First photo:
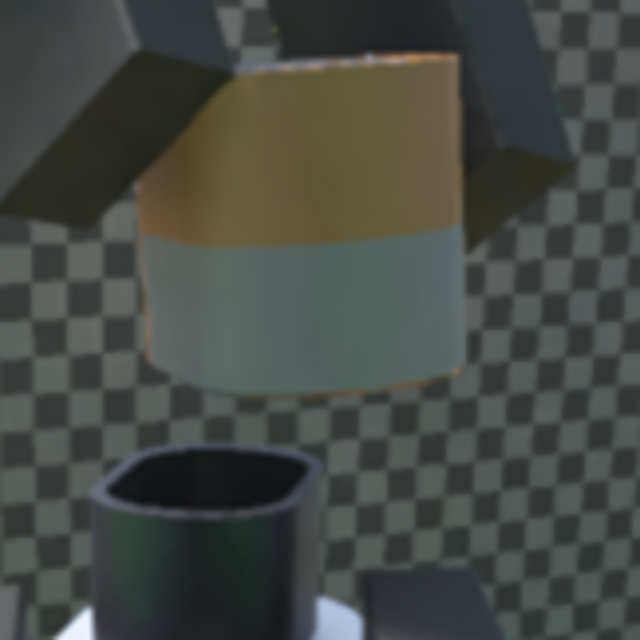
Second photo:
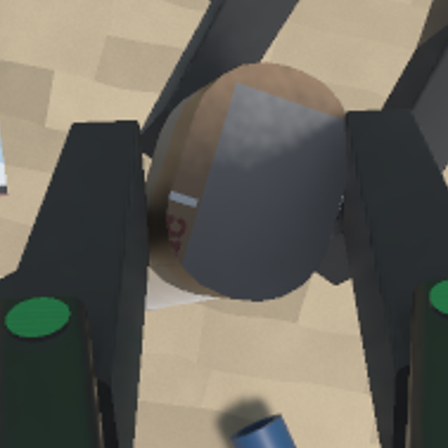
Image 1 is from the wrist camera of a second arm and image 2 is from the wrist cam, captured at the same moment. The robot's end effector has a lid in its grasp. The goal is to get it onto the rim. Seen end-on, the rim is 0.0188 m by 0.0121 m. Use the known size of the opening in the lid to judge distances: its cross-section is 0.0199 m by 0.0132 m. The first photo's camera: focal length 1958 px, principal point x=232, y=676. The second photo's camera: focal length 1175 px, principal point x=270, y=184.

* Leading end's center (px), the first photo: x=303, y=364
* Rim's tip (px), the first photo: x=210, y=477
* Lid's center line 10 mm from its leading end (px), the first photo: x=294, y=196
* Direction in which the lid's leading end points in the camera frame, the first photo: [0.07, 0.95, 0.32]
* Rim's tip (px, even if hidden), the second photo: x=274, y=188
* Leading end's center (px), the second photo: x=219, y=191
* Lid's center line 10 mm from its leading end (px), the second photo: x=242, y=185
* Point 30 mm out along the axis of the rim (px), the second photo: x=347, y=148
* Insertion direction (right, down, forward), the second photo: [-0.22, 0.12, 0.97]
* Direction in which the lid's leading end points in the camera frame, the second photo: [-0.28, 0.07, 0.96]
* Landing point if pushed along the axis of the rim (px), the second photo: x=210, y=197
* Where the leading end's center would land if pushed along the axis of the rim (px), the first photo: x=300, y=459
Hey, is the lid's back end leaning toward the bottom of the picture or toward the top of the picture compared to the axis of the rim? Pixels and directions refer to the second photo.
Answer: Down
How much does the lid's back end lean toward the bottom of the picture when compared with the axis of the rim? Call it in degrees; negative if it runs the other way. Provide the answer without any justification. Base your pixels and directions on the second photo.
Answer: 3
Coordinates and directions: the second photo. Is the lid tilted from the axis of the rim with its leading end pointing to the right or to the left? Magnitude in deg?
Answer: Left, 4°
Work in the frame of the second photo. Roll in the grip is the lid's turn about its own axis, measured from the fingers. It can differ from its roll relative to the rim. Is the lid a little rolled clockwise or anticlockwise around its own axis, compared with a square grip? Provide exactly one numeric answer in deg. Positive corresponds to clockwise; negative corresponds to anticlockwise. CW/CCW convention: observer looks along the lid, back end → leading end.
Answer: 19
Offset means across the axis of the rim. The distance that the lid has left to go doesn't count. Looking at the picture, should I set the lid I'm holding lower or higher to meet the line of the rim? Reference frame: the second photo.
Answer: higher
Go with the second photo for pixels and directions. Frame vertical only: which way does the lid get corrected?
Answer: Toward the top
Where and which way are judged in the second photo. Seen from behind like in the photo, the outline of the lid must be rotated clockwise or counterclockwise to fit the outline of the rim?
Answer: clockwise
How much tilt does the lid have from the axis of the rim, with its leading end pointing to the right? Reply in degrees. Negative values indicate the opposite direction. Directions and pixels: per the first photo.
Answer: 5
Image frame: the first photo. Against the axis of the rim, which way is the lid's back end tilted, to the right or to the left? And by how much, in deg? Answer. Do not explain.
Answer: Left, 5°
